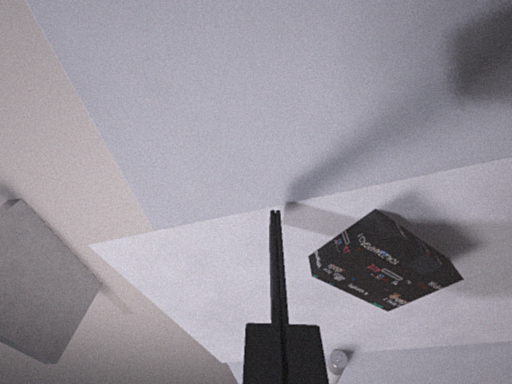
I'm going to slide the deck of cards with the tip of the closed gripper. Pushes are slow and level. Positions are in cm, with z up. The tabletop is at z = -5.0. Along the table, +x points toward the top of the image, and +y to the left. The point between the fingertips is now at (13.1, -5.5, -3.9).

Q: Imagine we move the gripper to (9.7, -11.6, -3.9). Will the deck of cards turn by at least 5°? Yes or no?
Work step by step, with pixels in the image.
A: The push goes from (274, 221) to (357, 256).
In the image, it goes mostly right.
The center of mass is at (382, 267).
The push's line passes through the center of mass.
Pushing right, through the center of mass, slides it with almost no turn.
Answer: No
